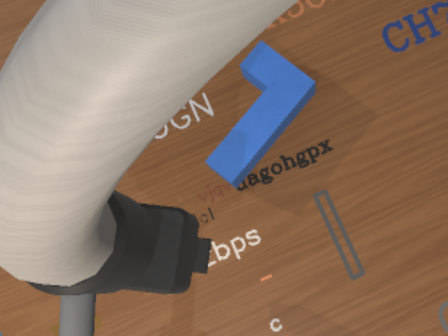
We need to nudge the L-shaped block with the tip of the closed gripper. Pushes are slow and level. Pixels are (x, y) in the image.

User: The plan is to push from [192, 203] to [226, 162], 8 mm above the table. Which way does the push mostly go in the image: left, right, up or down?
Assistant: up

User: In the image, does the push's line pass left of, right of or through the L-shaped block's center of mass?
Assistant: Through it

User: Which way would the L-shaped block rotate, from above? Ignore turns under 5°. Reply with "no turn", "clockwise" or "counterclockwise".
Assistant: no turn
